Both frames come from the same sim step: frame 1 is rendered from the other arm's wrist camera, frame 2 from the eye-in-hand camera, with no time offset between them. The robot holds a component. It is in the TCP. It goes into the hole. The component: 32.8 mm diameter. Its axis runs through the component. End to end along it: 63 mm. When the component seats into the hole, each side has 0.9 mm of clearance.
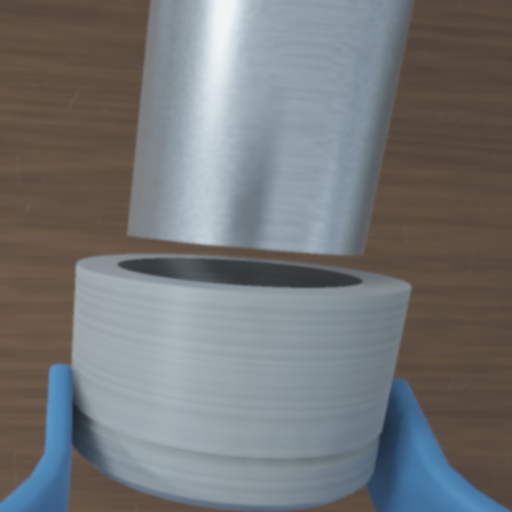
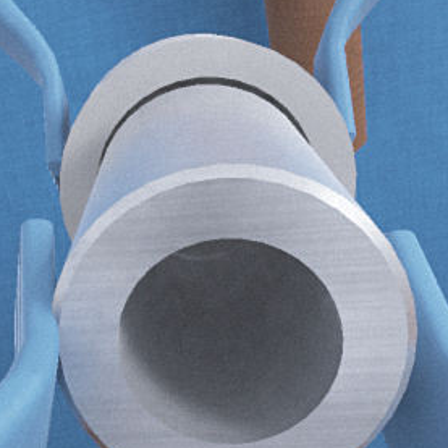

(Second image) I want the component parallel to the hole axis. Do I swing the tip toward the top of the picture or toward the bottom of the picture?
Down
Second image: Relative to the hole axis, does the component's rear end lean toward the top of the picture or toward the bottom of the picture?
Down
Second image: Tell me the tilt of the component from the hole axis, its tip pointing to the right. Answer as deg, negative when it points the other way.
2
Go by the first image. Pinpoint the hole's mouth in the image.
[235, 270]
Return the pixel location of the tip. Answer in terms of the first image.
[240, 244]
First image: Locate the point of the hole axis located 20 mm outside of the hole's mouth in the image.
[253, 121]
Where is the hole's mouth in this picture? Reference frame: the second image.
[204, 187]
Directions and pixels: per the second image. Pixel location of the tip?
[204, 191]
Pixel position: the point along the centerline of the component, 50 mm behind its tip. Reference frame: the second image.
[220, 297]
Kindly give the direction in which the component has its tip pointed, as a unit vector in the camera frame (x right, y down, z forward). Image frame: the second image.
[0.15, -0.28, 0.95]
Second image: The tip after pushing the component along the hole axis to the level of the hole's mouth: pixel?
[202, 187]
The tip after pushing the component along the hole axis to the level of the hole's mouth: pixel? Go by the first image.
[237, 270]
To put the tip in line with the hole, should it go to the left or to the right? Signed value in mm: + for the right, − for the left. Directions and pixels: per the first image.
0
